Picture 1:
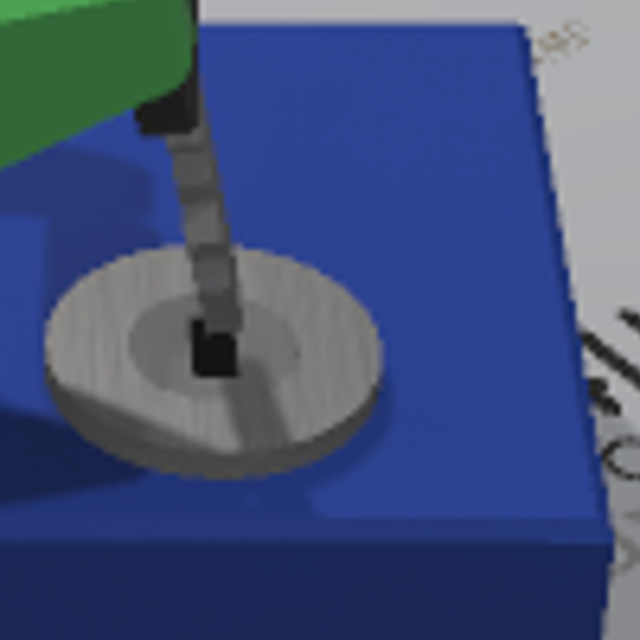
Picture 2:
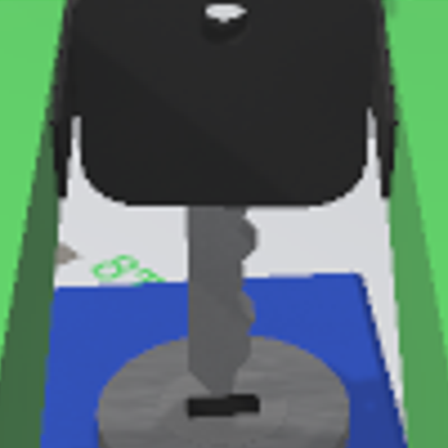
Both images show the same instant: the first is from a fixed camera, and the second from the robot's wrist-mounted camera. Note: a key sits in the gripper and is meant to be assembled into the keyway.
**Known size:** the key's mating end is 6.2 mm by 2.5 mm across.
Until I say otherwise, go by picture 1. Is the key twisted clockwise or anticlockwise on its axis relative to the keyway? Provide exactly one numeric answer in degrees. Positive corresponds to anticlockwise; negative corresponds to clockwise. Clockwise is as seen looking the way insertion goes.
-4

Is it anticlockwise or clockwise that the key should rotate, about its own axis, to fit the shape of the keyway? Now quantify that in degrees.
anticlockwise, 4 degrees

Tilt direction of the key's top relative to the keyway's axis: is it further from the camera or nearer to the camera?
nearer

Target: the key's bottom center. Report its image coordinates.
(224, 324)

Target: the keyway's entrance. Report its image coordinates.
(213, 346)

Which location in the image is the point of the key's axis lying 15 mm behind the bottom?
(192, 159)

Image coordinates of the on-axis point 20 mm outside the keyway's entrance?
(230, 119)

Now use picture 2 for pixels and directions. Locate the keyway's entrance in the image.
(223, 405)

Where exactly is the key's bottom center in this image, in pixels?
(222, 384)

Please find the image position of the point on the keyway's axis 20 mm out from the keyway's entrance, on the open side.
(217, 223)

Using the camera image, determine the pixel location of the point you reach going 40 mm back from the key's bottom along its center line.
(224, 40)

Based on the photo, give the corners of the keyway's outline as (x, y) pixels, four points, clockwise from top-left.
(185, 397), (258, 393), (260, 414), (187, 418)

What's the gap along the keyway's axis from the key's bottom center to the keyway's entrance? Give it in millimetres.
2 mm

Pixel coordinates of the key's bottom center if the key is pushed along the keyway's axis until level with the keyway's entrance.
(222, 401)

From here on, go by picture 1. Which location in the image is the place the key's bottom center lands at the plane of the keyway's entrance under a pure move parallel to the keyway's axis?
(223, 346)
